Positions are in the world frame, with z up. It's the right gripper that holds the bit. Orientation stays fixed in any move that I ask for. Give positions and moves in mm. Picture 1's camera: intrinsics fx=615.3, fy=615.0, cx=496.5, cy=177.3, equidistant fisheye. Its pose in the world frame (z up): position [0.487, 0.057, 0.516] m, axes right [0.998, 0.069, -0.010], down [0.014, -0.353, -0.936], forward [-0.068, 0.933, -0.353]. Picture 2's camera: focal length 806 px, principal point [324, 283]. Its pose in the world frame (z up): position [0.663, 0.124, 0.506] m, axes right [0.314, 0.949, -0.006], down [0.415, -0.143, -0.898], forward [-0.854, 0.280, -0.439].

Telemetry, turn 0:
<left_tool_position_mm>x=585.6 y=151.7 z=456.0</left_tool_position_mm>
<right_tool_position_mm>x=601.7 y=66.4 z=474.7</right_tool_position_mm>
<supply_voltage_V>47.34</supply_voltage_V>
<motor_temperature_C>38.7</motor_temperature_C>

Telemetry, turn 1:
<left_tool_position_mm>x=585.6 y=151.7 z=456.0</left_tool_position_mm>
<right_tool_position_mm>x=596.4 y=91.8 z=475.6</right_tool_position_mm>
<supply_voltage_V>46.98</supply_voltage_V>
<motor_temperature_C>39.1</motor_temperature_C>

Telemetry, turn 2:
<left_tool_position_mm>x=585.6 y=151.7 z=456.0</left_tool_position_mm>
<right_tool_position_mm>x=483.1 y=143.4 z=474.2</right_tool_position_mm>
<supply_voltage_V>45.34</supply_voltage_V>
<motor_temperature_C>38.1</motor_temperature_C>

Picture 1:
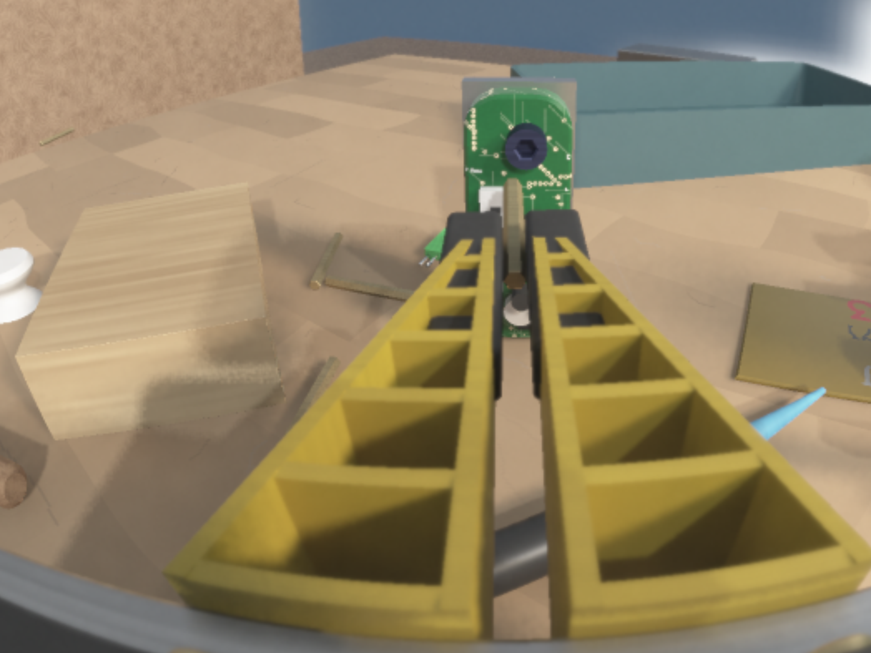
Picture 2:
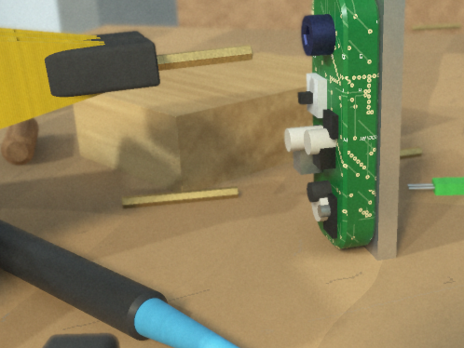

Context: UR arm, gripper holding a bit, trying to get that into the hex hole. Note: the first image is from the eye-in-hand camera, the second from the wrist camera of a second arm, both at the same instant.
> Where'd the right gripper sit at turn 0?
x=601.7 y=66.4 z=474.7
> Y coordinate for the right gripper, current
143.4 mm
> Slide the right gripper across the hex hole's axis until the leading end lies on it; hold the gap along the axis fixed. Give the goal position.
x=485.5 y=143.4 z=477.4
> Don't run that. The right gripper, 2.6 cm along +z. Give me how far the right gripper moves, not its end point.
x=0.0 y=0.0 z=26.0
